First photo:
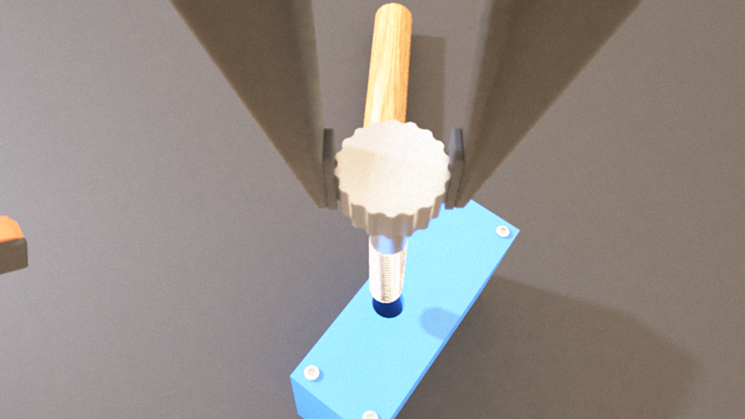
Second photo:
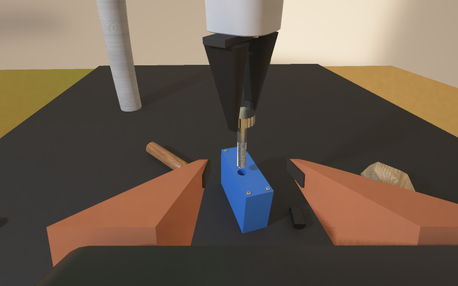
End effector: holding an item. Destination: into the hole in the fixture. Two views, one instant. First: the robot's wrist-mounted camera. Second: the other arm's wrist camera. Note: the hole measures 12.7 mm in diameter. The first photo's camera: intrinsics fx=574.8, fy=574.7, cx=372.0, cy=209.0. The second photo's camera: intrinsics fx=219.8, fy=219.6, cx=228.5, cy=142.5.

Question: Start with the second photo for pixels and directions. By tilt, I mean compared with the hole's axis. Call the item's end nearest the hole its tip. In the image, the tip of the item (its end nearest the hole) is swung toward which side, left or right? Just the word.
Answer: right

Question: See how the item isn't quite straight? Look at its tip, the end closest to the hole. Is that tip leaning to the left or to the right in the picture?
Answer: Right

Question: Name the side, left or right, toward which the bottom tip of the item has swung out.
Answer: right

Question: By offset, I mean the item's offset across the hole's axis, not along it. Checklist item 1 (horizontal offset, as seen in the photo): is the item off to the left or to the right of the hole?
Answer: Left

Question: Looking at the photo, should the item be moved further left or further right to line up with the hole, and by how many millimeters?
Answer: Further right, 1.5 mm

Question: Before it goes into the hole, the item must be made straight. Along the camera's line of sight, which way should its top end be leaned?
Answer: Away from the camera

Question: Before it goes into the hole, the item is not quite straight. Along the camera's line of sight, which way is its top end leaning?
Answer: Toward the camera

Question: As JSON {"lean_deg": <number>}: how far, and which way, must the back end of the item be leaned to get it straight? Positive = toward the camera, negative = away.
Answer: {"lean_deg": -4}

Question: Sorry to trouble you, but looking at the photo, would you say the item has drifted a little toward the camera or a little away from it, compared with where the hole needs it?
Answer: toward

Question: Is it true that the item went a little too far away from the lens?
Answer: No
